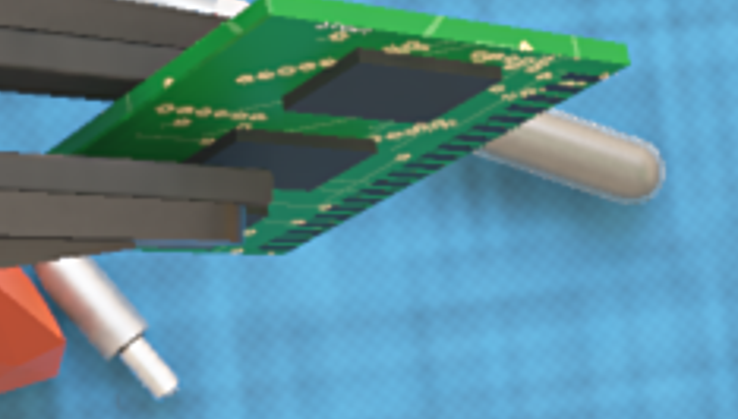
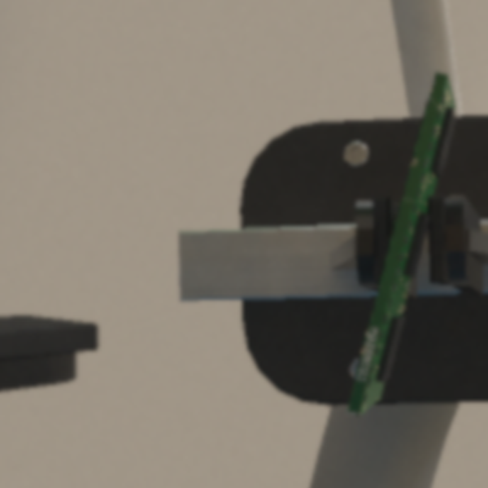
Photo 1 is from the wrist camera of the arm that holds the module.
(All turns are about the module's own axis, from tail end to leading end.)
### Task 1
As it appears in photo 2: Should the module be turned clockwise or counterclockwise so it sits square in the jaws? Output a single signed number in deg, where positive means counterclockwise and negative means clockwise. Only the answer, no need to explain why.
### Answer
16
